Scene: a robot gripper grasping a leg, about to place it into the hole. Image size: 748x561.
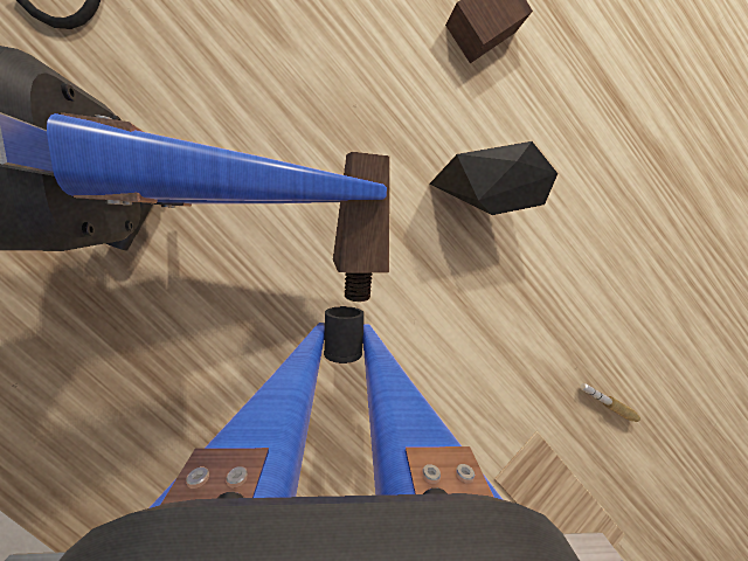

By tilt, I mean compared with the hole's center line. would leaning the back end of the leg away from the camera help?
yes
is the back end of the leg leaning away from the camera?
no
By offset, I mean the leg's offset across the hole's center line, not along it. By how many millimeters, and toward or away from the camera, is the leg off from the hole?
18.3 mm away from the camera.
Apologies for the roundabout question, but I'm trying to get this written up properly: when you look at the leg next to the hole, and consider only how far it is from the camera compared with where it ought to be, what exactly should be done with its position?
Move it closer to the camera
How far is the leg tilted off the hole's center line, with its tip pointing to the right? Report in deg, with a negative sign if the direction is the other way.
-1
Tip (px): (357, 297)
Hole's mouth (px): (344, 312)
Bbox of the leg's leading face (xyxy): [344, 292, 369, 301]
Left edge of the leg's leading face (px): (344, 296)
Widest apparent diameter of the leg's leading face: 25 px
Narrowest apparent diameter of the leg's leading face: 9 px
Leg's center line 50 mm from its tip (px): (363, 210)
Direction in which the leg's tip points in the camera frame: [-0.08, 0.95, 0.31]
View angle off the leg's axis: 69 degrees
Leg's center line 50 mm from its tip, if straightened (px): (360, 209)
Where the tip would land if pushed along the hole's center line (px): (356, 302)
